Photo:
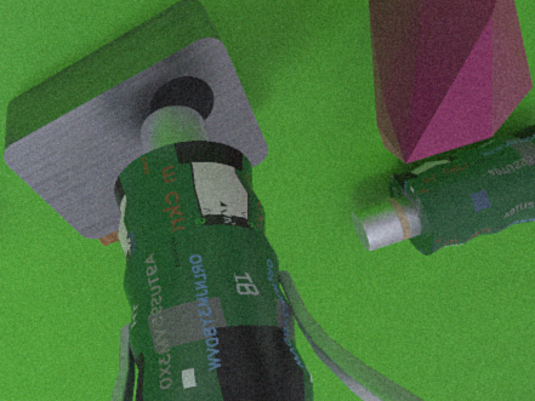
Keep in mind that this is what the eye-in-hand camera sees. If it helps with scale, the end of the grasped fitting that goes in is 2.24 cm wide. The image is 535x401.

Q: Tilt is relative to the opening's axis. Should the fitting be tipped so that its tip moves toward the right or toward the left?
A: Its tip should move toward the left.
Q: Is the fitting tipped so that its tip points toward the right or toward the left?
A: Its tip points toward the right.
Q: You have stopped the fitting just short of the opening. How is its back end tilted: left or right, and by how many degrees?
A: Left, 5°
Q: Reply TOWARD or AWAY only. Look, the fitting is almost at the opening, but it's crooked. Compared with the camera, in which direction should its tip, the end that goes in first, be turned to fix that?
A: AWAY
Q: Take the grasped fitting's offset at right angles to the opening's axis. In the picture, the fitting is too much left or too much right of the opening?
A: Too much left
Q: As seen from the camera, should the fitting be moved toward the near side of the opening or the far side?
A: near
